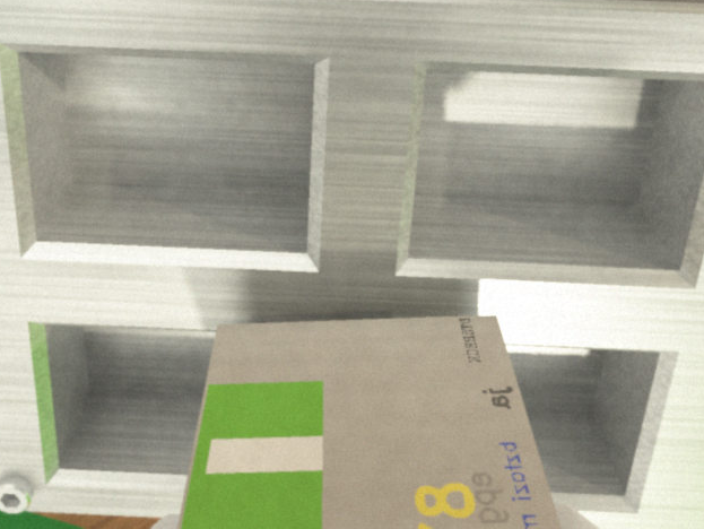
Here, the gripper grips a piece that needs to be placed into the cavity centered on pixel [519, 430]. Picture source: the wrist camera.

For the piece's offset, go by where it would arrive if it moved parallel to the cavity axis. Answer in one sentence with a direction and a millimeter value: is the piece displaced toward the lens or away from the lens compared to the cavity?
It is displaced 17.3 mm toward the lens.
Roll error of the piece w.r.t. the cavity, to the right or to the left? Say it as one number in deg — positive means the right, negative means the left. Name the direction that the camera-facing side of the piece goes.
-6
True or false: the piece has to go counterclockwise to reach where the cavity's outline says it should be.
False.
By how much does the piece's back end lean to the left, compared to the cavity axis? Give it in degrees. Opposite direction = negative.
0
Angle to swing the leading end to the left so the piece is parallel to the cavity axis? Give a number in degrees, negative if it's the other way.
0
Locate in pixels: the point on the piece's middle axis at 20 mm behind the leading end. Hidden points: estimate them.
(365, 517)
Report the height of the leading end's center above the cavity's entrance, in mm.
7.4 mm
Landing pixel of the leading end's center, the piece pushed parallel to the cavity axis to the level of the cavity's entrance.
(358, 362)
